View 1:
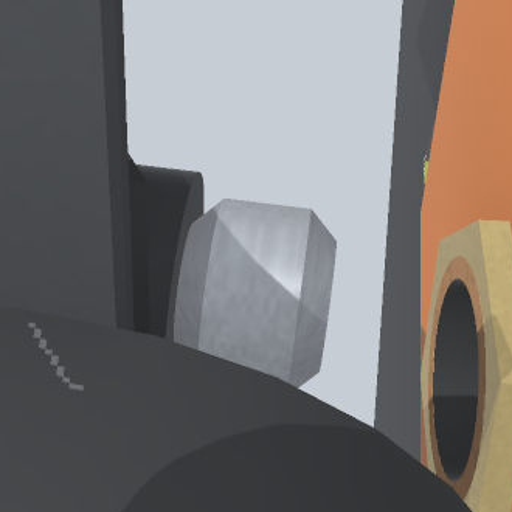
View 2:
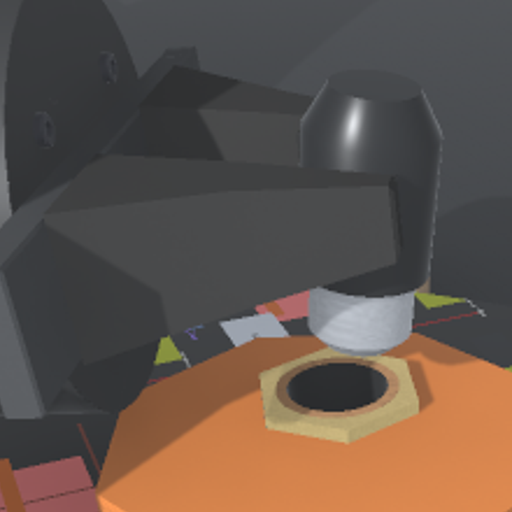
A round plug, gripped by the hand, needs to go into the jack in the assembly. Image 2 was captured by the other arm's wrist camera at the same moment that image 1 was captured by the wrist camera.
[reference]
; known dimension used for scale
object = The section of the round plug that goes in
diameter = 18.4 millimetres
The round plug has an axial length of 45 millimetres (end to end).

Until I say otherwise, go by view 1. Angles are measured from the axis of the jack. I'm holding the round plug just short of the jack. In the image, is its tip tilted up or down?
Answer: Down

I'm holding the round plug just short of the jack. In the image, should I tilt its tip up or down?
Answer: Up

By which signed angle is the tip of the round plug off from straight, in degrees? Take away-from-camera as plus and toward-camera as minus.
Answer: -4.2°

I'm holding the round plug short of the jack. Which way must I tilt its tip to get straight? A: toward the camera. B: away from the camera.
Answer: B

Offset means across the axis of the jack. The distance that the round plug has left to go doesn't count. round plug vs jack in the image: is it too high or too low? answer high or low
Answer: high

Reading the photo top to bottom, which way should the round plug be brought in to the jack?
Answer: Toward the bottom

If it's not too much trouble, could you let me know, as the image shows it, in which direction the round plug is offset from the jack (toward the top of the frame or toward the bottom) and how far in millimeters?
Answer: Toward the top of the frame, 6.3 mm

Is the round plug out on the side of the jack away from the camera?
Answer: Yes

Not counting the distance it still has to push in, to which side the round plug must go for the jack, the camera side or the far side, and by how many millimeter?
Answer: To the camera side, 1.3 mm.
